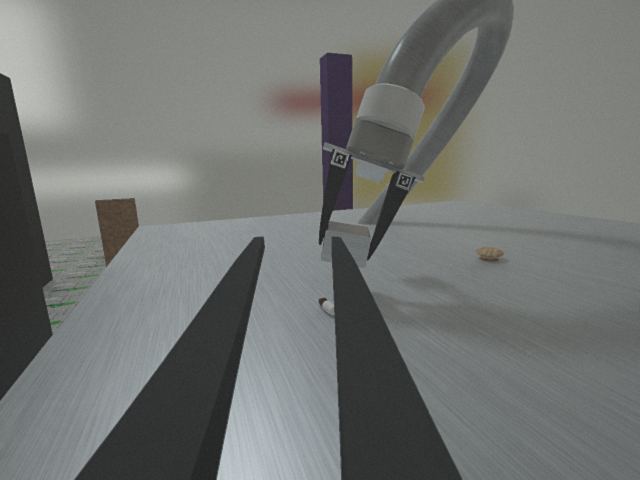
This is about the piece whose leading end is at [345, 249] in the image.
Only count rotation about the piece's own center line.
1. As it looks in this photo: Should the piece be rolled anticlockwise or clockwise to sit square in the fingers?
clockwise
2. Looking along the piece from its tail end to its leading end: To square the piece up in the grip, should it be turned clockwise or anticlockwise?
anticlockwise
